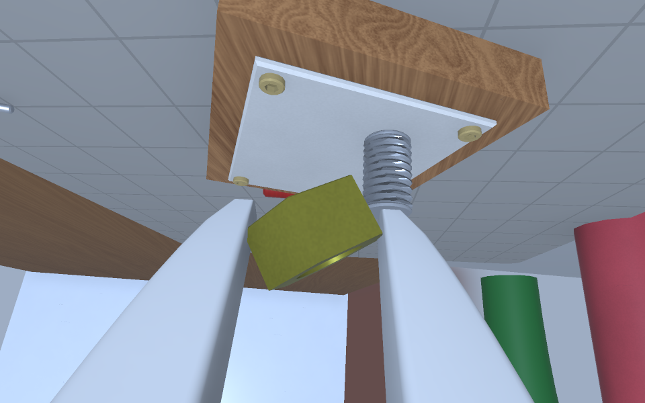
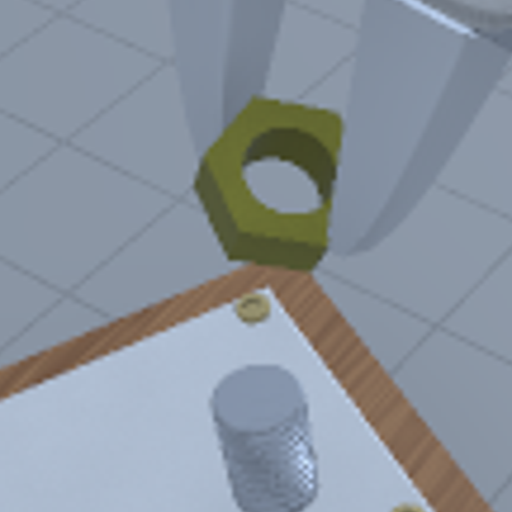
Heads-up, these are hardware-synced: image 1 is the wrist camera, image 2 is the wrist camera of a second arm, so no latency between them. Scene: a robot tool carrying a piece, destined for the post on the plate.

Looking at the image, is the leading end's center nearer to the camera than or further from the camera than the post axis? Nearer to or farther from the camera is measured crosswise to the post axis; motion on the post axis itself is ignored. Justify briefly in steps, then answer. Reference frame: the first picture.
The first picture: leading end at (303, 207), post at (387, 213)
The second picture: leading end at (275, 201), post at (257, 396)
Let g be the gap along the axis, d the offset away from the first picture's camera, and s the offset to the right in the first picture
s ≈ -21.9 mm
In the first picture it looks -1.1 mm out along the axis: 0.95 g + 0.3 d + 0.03 s = -1.1
In the second picture it looks 10.3 mm across the axis (right is positive): -0.77 d + 0.63 s = 10.3
Solving: g = 9.4 mm, d = -31.3 mm
Final answer: Nearer
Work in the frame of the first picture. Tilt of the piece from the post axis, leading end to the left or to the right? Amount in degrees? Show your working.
Leading end at (303, 207)
10 mm back along its center line: (322, 247)
If it were straight, that would be at (299, 251)
The difference has a component of 22.0 px to the right
At about 4.52 px/mm, that's 22.0 / 4.52 = 4.9 mm
Its tail end leans asin(4.9 / 10) = 29° that way, so its leading end points to the left
Final answer: Left, 29 deg
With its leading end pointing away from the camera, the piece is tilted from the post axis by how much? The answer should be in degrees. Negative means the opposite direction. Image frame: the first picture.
-7
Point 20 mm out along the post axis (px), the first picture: (386, 278)
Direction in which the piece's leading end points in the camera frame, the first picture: [-0.44, -0.87, 0.21]
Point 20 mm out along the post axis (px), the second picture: (240, 314)
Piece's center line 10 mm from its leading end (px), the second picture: (286, 178)
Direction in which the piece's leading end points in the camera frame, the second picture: [-0.33, 0.29, 0.90]
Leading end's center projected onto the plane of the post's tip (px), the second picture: (282, 238)
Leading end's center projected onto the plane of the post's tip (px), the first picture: (306, 170)
